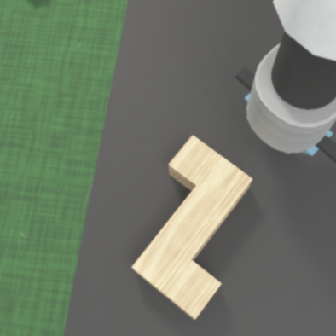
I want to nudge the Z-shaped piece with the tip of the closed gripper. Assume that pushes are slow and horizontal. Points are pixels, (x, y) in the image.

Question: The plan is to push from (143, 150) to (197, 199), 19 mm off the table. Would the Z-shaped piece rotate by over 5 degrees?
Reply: Yes
